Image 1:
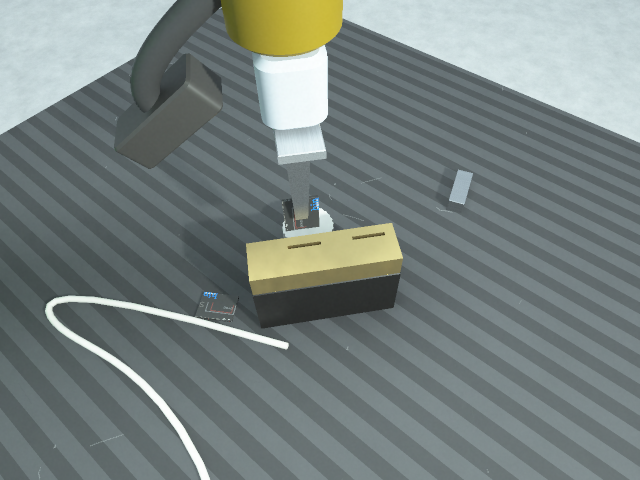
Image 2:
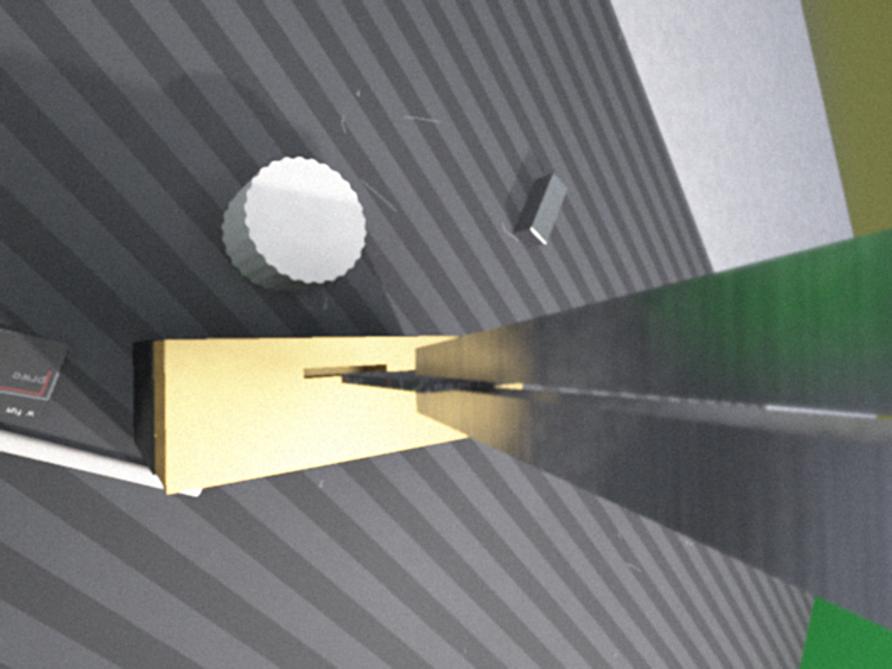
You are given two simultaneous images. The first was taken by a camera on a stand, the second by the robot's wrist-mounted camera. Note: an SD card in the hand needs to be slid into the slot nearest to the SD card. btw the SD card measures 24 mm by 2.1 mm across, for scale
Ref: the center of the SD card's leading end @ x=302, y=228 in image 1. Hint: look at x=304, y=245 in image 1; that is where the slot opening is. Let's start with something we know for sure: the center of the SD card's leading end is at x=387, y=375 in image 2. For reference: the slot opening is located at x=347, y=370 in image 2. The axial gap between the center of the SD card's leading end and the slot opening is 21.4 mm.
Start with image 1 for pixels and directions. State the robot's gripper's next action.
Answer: It's lined up and straight, so guide it straight in.
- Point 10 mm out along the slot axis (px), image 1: x=303, y=237
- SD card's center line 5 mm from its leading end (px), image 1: x=302, y=223
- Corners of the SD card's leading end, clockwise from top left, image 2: x=340, y=374, x=429, y=368, x=429, y=376, x=340, y=383
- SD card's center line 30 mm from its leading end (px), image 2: x=472, y=381
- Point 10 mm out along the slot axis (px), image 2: x=365, y=372
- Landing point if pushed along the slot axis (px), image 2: x=346, y=371
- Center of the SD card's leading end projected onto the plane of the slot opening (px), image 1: x=304, y=245
